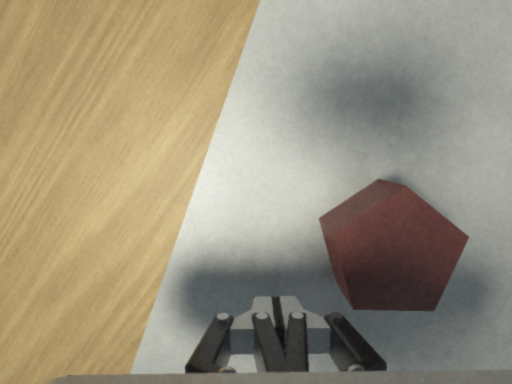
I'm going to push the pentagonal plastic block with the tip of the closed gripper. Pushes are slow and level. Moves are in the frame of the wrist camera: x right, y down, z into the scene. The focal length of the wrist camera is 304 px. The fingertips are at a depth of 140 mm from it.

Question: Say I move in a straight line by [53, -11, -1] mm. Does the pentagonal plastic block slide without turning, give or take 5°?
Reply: No.

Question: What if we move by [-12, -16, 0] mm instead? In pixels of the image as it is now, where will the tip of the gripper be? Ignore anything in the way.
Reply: [248, 271]

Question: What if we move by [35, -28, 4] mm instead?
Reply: [348, 244]

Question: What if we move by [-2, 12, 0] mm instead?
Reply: [270, 333]
